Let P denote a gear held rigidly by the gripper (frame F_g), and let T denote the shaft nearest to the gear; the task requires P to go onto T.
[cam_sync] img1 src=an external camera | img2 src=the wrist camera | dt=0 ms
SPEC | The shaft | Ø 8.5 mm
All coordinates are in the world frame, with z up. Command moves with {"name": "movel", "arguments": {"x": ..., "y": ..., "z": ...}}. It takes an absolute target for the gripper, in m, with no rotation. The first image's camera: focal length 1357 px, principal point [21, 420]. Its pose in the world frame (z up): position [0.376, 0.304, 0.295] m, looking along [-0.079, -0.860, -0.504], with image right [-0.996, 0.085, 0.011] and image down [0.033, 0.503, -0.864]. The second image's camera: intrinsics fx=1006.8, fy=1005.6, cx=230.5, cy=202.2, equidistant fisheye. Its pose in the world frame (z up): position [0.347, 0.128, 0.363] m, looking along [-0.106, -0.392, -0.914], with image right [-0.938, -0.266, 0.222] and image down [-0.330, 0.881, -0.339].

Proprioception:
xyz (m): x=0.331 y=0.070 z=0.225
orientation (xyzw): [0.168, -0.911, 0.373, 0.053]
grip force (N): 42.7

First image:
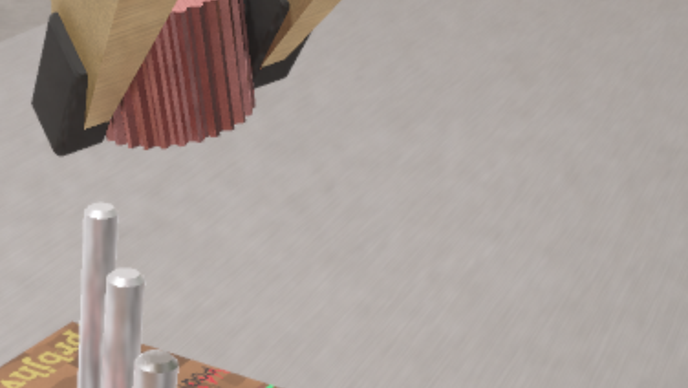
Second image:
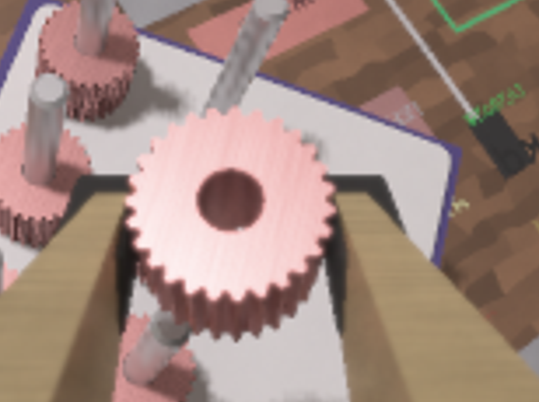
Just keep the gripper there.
{"name": "movel", "arguments": {"x": 0.331, "y": 0.070, "z": 0.225}}
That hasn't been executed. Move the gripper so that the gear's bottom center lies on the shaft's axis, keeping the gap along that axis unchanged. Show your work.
Now at x=0.331 y=0.070 z=0.225
Move by x=0.001 y=0.000 z=0.000
x: 0.331 + 0.001 = 0.332
y: 0.070 + 0.000 = 0.070
z: 0.225 + 0.000 = 0.225
=> {"name": "movel", "arguments": {"x": 0.332, "y": 0.070, "z": 0.225}}
